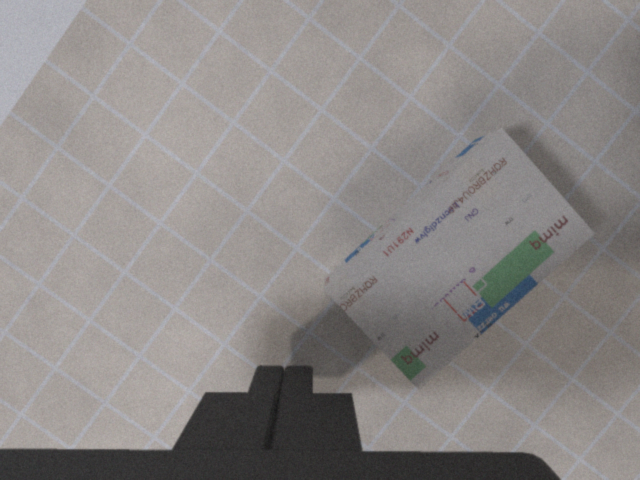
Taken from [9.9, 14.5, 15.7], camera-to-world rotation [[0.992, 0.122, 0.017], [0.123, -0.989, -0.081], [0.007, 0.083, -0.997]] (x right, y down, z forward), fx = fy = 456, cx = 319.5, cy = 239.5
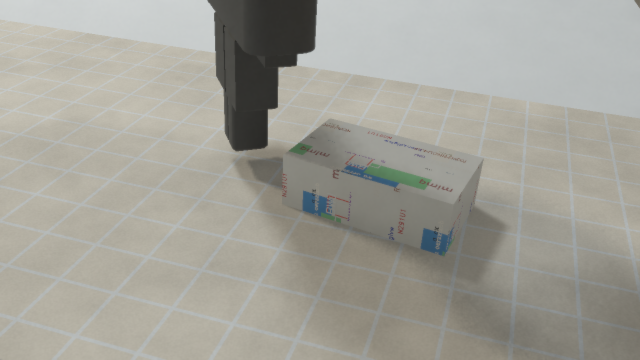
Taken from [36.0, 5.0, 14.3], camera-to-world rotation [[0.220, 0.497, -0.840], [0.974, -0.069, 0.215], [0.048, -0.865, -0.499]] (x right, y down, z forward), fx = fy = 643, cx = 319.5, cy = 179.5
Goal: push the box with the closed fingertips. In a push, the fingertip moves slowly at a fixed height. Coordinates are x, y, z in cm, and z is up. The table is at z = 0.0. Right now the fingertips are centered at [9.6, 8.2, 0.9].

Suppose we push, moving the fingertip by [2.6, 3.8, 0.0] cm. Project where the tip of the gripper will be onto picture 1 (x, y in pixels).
[377, 283]

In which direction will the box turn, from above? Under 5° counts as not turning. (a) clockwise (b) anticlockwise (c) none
a
